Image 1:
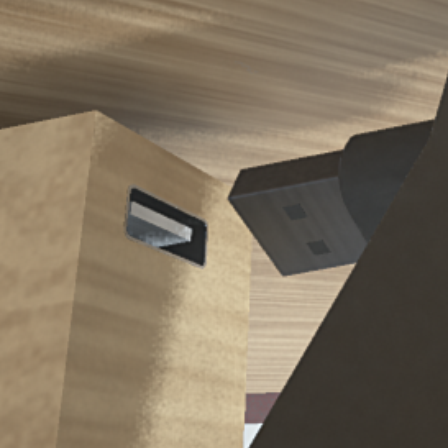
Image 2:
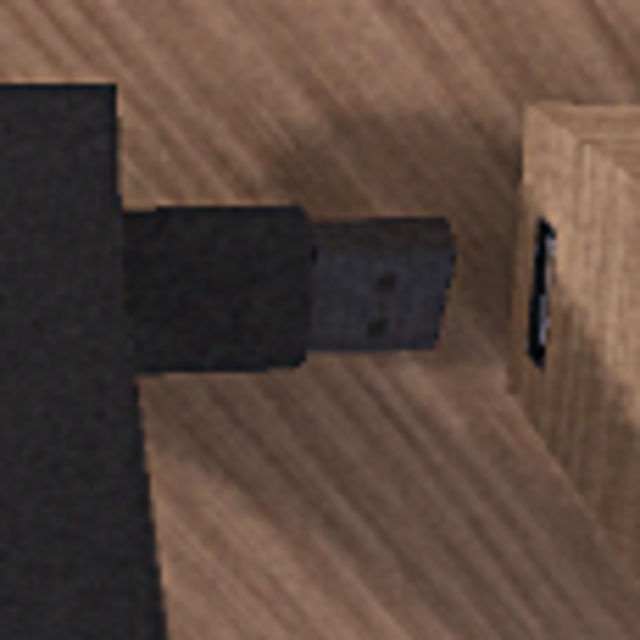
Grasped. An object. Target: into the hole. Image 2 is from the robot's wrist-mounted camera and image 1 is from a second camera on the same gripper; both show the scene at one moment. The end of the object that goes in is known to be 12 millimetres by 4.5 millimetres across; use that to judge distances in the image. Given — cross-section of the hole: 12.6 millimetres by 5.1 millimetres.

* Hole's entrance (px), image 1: (169, 228)
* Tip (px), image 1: (260, 224)
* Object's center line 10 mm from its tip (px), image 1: (352, 207)
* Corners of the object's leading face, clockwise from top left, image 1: (238, 168), (292, 247), (281, 278), (224, 198)
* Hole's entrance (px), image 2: (541, 294)
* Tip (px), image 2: (442, 285)
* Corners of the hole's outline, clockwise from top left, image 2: (538, 217), (555, 233), (542, 372), (526, 352)
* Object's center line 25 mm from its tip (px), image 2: (149, 292)
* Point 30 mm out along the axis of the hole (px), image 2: (199, 297)
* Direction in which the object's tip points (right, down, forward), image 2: [1.00, -0.02, 0.00]
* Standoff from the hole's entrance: 9.3 mm
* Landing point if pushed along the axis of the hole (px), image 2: (545, 284)
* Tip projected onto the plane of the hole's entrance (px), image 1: (175, 240)
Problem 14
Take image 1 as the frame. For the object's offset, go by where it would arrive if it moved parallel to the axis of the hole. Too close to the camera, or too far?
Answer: Too far.
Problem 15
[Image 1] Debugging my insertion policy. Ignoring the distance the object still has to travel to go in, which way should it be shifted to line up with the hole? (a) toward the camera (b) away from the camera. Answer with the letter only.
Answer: a
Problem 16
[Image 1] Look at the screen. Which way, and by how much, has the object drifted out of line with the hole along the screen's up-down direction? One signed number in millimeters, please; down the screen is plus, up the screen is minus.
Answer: +1.4 mm
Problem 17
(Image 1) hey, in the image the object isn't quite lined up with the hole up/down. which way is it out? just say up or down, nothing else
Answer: down
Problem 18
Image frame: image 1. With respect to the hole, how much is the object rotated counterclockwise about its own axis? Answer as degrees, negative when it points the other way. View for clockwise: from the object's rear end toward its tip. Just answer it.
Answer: -27
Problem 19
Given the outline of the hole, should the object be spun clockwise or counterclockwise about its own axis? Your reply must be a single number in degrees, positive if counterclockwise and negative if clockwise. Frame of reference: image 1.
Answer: +27
